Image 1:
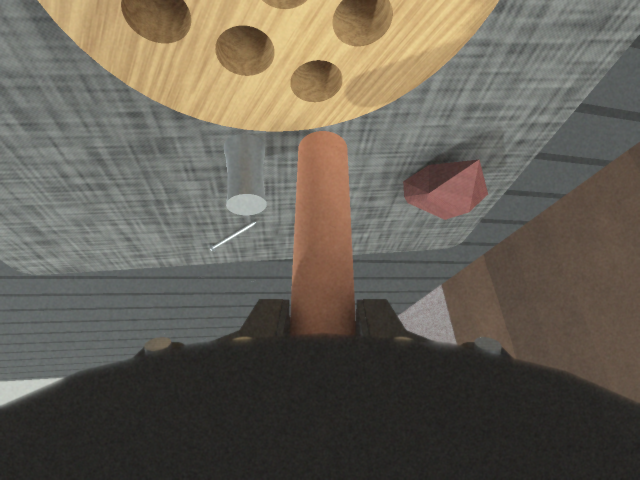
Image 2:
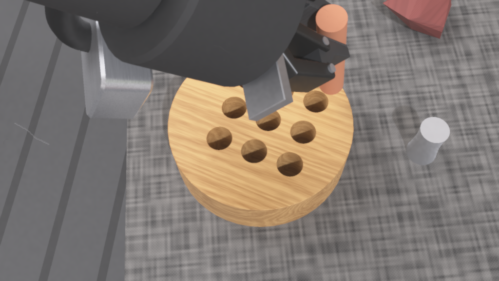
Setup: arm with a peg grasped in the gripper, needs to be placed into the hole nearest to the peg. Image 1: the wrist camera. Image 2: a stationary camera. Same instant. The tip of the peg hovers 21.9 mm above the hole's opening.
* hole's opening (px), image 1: (316,82)
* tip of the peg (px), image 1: (322,150)
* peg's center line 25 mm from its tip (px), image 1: (322,209)
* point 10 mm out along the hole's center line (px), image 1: (319,104)
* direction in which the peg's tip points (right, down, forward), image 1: [0.00, -0.82, 0.57]
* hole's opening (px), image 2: (315,101)
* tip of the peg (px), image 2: (331,83)
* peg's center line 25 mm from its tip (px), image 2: (331,67)
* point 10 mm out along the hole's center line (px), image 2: (317,94)
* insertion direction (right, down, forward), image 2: [0.03, 0.43, 0.90]
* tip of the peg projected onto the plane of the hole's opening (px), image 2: (327,99)
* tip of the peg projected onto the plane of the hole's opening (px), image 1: (315,101)

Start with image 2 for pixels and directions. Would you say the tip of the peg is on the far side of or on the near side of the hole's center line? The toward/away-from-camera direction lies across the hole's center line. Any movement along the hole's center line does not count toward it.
far side

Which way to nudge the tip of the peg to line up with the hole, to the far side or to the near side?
near side

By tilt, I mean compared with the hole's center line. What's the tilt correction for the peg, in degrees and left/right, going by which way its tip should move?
5° left

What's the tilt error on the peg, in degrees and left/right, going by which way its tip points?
5° right

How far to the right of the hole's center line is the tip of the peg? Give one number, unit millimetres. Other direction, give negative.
8

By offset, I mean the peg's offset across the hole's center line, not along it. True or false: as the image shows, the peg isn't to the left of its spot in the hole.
True

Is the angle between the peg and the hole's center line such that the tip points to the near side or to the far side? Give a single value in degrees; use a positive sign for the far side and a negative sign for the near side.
9

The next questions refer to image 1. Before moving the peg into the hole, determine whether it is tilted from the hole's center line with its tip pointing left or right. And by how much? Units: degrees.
6° right

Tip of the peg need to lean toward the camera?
Yes

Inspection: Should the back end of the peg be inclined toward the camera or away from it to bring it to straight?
The back end should be inclined 8° away from the camera.
